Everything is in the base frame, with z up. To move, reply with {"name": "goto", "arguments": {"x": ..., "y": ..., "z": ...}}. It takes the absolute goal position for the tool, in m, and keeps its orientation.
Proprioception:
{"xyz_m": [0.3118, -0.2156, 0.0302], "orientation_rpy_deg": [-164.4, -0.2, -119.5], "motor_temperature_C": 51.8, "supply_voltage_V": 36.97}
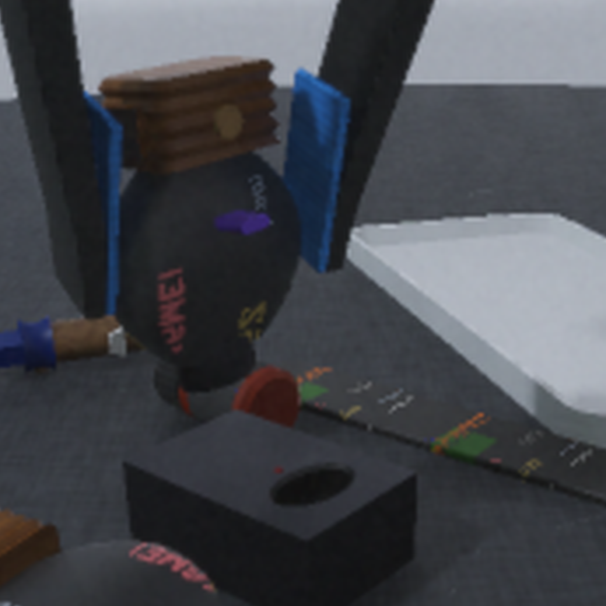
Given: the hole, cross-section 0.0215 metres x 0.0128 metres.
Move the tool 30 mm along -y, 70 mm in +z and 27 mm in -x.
{"name": "goto", "arguments": {"x": 0.2848, "y": -0.2456, "z": 0.1002}}
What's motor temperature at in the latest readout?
51.8 C
